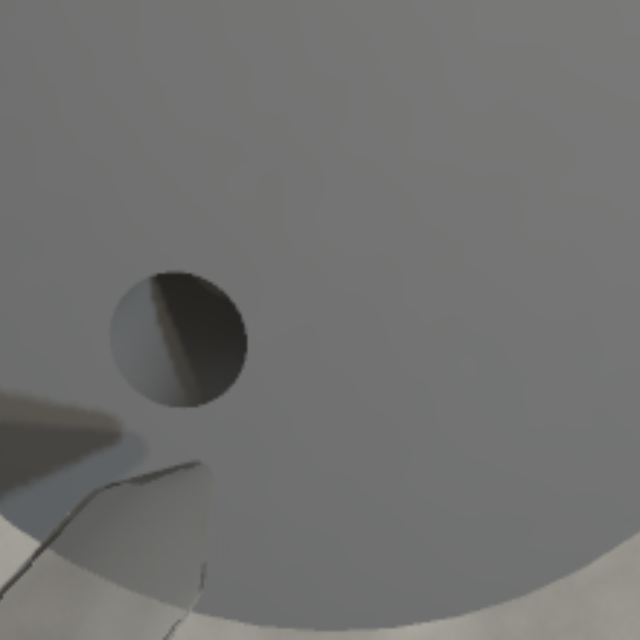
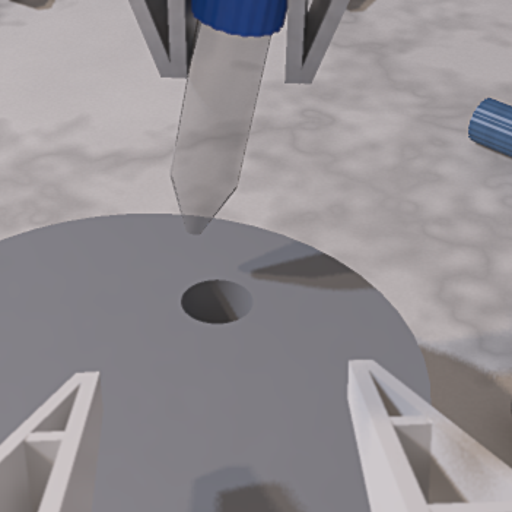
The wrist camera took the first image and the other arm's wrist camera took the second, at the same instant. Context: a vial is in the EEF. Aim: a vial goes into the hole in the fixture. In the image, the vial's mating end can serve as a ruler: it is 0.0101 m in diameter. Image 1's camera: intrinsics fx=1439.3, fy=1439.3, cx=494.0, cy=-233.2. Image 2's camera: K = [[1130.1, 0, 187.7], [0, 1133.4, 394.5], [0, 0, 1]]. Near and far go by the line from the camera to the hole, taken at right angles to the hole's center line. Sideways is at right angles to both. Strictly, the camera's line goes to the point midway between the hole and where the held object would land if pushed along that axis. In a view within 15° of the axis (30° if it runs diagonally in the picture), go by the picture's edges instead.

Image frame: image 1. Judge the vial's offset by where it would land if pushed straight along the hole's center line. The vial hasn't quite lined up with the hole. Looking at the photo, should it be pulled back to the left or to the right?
It should be pulled back to the left.
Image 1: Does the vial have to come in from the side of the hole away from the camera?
Yes
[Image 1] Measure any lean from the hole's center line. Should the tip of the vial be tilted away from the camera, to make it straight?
Yes
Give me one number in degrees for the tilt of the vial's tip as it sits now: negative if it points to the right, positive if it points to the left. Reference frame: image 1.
-8°
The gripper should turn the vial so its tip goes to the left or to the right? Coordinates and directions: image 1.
So the tip goes to the left.
